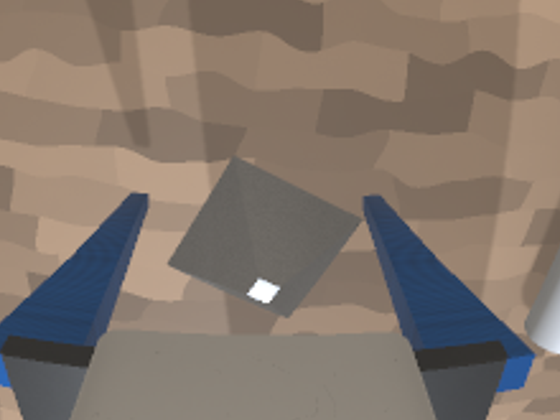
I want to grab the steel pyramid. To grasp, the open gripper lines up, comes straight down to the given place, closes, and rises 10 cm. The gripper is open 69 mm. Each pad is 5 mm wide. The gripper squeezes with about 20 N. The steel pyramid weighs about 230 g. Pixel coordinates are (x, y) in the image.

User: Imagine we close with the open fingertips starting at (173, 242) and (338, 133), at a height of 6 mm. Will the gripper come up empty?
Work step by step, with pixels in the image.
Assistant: Way in: clear.
The fingers overlap it by 8 mm from their tips.
They meet a corner or a slope.
That's too steep for friction to hold.
Answer: Yes
